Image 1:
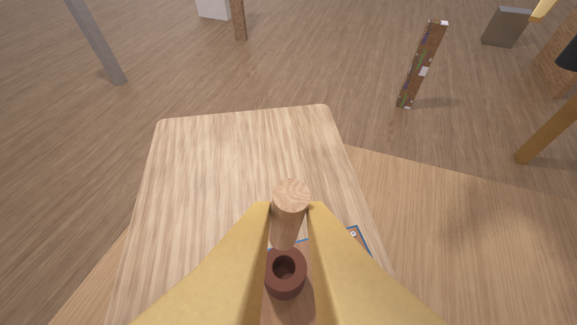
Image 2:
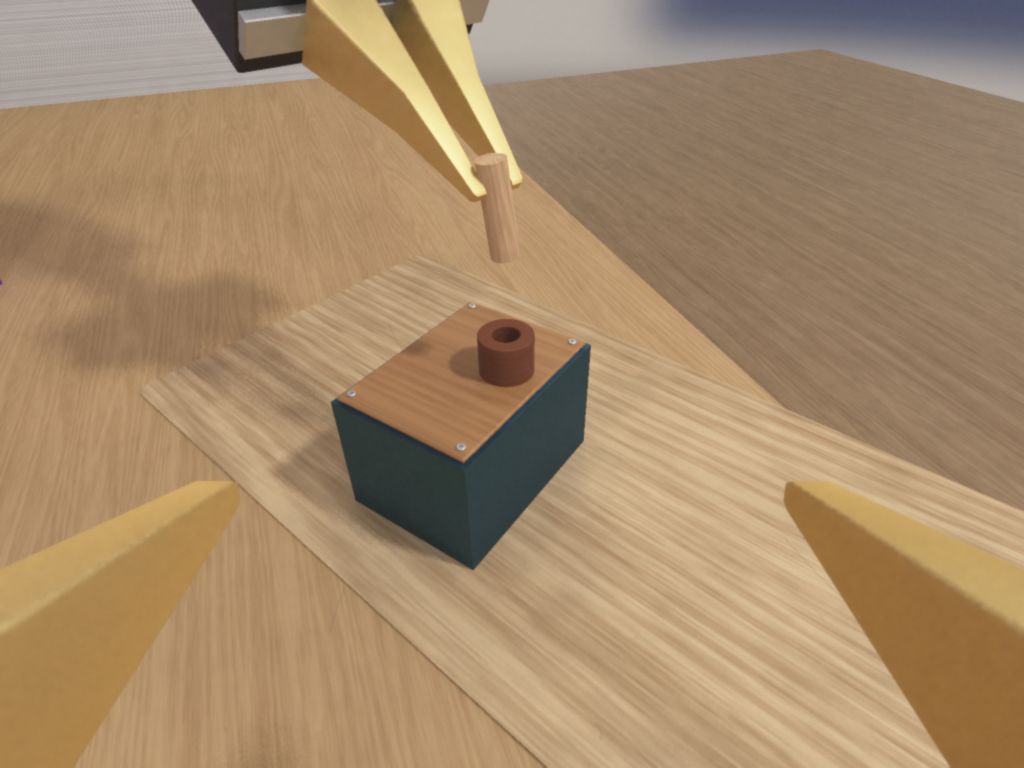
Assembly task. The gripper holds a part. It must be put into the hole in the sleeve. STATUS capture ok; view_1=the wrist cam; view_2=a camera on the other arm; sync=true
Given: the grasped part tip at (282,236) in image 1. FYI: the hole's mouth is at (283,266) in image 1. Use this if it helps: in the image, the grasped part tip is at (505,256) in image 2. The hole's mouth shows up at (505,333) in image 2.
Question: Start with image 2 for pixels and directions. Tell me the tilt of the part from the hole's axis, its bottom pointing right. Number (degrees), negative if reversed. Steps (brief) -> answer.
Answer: Bottom at (505,256)
30 mm back along its center line: (496,193)
If it were straight, that would be at (504,193)
The difference has a component of 8.0 px left
At about 2.3 px/mm, that's 8.0 / 2.3 = 3.5 mm
Its back end leans asin(3.5 / 30) = 7° that way, so its bottom points right
Final answer: 7
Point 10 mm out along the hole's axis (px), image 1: (283,261)
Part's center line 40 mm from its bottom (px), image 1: (290,201)
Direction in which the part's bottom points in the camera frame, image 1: [-0.09, 0.58, 0.81]
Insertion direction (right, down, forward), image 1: [0.00, 0.64, 0.77]
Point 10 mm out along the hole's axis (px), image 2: (505,317)
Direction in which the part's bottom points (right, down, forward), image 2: [0.13, 0.78, 0.62]
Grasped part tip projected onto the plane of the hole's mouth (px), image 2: (507,334)
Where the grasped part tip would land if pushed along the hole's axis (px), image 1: (283,265)

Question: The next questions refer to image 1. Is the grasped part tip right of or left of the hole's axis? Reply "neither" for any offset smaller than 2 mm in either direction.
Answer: neither
